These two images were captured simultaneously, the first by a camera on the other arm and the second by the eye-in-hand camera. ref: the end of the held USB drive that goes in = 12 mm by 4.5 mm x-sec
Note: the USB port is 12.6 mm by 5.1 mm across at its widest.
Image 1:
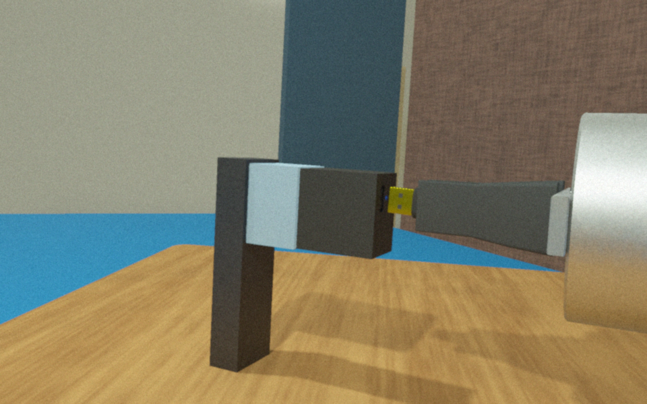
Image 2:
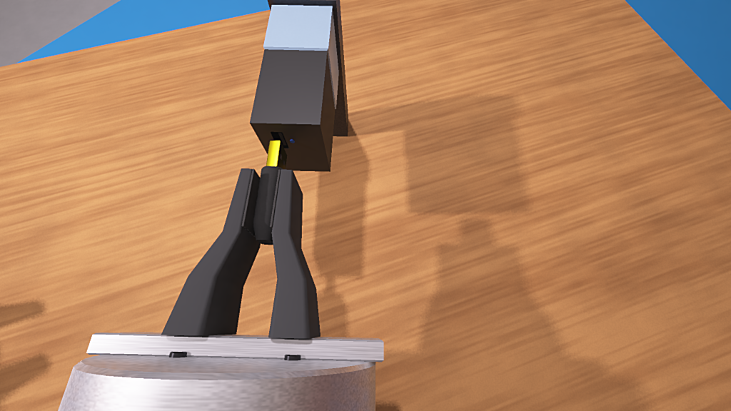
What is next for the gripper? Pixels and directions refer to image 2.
It's lined up and straight, so push it straight in.

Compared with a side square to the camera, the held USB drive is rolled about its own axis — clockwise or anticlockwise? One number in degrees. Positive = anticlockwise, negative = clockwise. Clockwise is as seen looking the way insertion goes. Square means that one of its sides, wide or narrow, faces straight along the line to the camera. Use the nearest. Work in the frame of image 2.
+18

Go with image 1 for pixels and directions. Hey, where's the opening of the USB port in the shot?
(382, 198)

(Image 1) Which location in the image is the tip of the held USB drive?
(390, 199)

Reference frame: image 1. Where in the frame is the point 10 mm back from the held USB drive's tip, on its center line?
(410, 202)

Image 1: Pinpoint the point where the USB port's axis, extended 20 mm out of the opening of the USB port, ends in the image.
(423, 202)

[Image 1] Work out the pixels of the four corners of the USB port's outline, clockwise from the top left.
(381, 185), (385, 185), (383, 211), (379, 212)

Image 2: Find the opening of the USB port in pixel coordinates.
(280, 140)

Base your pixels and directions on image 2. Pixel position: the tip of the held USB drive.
(278, 148)

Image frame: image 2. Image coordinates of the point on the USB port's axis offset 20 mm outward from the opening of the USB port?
(273, 182)

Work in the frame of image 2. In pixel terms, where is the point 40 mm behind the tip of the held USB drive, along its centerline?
(266, 239)

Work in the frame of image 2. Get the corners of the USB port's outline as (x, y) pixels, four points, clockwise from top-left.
(270, 131), (282, 132), (289, 148), (278, 148)

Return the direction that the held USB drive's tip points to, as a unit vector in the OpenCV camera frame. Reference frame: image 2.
[0.02, -0.94, 0.34]

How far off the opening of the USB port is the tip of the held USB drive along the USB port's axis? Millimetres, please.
3.8 mm

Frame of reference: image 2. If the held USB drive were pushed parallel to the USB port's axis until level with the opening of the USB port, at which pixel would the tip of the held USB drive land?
(280, 140)

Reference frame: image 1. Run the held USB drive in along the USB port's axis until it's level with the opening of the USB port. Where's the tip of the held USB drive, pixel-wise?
(382, 198)
